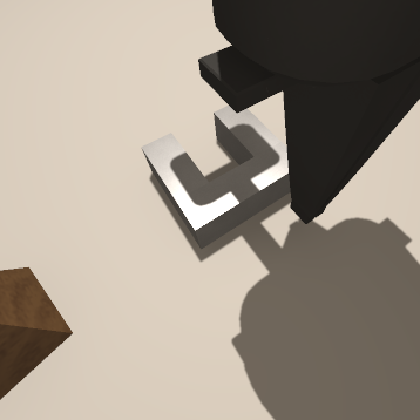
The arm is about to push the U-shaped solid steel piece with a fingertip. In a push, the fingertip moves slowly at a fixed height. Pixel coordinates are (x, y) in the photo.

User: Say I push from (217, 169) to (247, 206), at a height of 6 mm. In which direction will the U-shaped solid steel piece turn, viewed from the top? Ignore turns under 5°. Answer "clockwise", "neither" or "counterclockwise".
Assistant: neither
